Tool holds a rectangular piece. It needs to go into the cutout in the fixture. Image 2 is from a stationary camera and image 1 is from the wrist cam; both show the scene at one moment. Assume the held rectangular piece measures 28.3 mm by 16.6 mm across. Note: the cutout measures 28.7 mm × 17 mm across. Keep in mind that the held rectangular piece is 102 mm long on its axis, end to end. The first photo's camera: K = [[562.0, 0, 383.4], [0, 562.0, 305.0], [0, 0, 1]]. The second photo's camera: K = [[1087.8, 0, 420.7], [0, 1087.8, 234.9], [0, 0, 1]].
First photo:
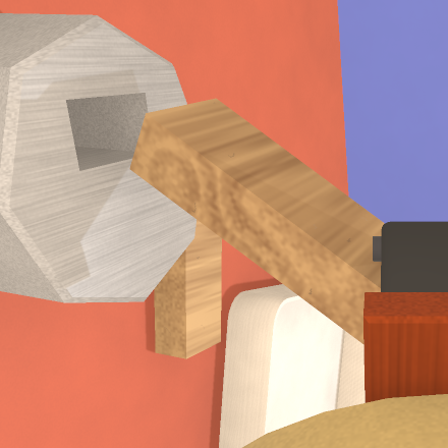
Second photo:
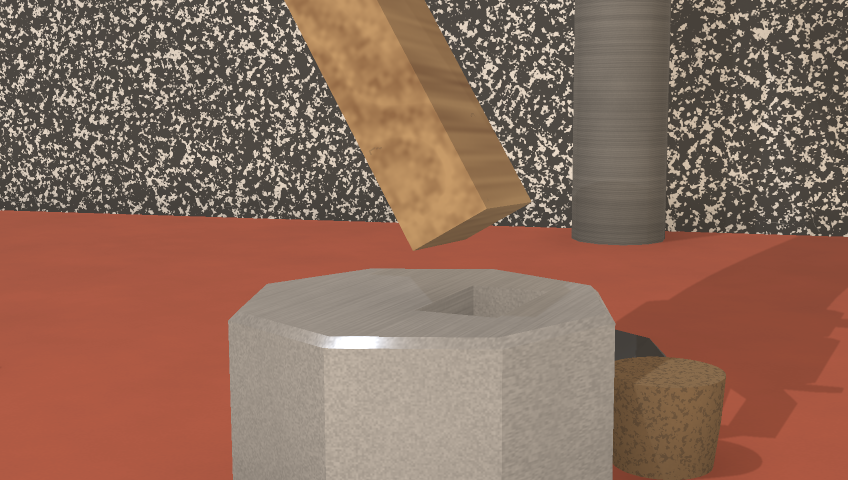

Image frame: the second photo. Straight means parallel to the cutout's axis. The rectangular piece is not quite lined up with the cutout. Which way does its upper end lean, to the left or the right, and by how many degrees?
To the left, 28°
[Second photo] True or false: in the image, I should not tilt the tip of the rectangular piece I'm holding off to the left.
False
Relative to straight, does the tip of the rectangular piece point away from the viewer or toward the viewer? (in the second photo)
toward
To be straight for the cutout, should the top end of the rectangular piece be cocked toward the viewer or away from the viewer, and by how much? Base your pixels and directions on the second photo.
Toward the viewer, 14°
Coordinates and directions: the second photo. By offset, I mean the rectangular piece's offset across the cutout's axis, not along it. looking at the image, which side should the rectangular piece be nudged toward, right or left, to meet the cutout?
right
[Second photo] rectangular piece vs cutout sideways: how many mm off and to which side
2 mm, left
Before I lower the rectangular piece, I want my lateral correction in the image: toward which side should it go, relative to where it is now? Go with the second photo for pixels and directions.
The right.
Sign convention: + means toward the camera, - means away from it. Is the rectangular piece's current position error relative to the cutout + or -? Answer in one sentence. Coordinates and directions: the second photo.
The error is +.
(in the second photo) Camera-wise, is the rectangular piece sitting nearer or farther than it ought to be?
nearer
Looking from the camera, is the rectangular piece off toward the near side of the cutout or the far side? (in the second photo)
Near side
